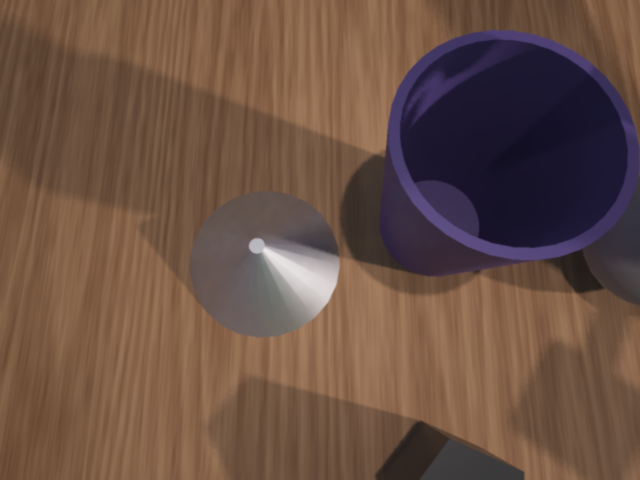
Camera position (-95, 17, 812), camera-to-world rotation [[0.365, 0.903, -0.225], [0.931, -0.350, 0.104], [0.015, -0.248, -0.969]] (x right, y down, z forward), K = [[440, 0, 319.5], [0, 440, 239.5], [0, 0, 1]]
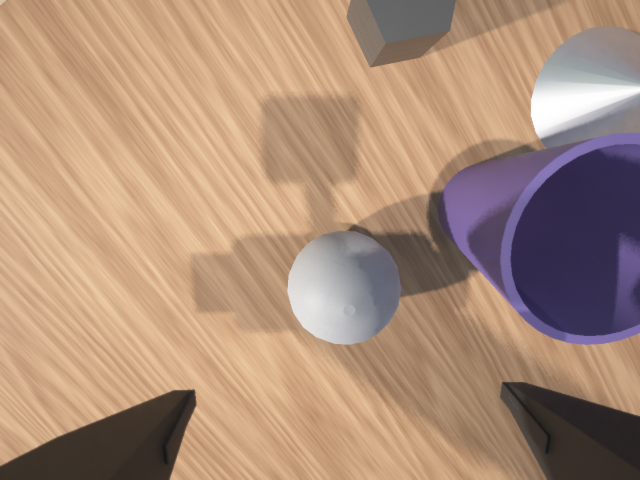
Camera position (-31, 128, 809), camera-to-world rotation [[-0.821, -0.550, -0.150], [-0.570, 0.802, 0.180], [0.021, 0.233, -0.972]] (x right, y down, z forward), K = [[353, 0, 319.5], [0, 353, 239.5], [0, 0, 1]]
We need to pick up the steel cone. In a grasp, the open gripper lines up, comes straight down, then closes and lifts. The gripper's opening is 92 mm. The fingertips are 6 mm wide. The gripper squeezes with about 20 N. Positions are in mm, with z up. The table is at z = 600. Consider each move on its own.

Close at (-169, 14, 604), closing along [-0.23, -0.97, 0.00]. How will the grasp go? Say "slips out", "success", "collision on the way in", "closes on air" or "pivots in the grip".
collision on the way in

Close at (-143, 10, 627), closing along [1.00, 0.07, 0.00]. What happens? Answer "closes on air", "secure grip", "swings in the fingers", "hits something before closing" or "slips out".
slips out
